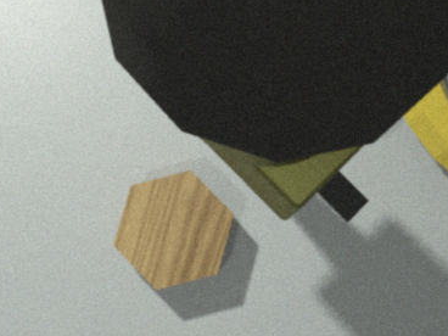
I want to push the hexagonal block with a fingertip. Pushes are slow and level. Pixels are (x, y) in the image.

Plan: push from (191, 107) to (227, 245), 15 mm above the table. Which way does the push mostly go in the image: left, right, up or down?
down

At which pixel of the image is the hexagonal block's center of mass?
(175, 230)

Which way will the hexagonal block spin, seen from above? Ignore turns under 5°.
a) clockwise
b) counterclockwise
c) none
a
